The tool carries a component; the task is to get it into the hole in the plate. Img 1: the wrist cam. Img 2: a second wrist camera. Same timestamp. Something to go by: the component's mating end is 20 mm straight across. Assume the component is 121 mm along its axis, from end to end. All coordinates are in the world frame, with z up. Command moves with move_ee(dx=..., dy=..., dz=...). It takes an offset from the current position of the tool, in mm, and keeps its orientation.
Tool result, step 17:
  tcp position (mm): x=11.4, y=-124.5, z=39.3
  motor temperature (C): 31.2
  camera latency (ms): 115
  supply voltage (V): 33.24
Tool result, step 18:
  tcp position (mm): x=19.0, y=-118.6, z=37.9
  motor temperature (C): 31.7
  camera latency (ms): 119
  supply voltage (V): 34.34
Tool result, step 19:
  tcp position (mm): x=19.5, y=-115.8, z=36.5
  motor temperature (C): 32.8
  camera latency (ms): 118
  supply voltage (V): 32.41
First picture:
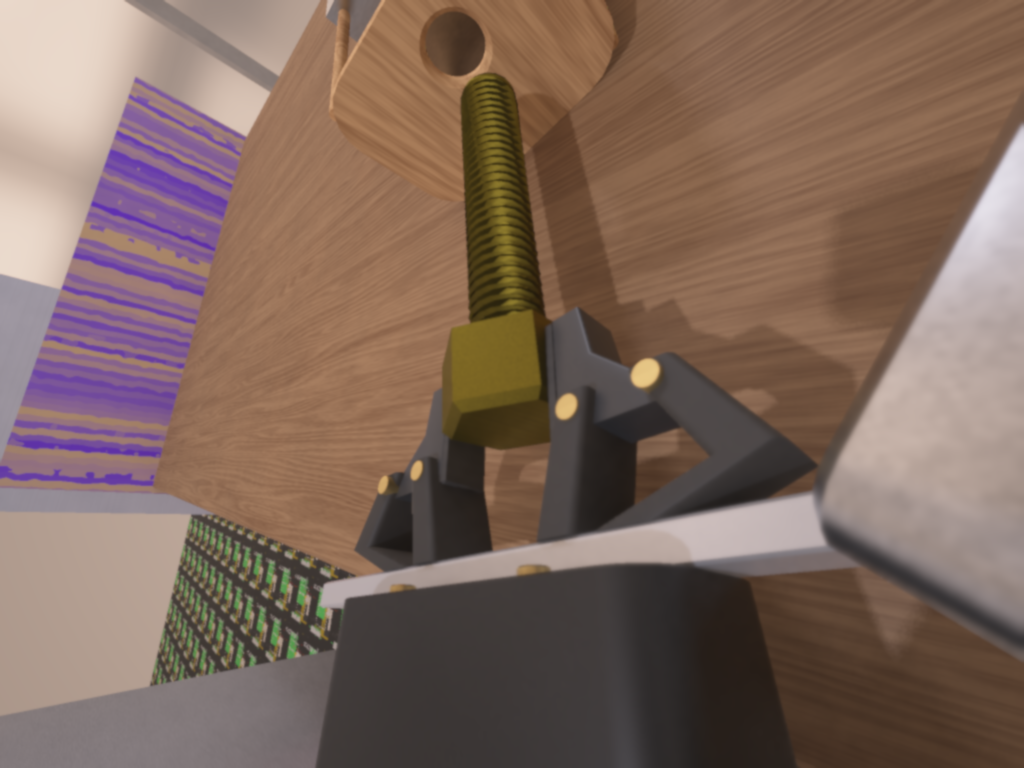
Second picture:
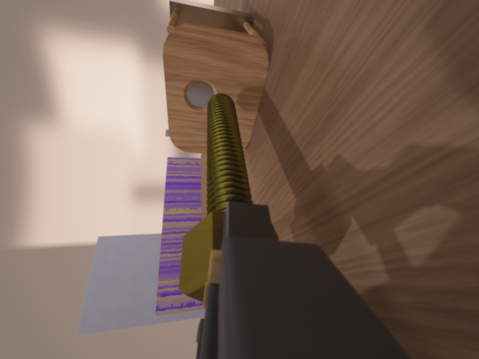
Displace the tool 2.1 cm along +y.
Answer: move_ee(dx=0.0, dy=21.0, dz=0.0)

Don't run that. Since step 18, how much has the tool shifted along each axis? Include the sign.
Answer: x=0.5, y=2.8, z=-1.4

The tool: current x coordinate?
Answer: 19.5
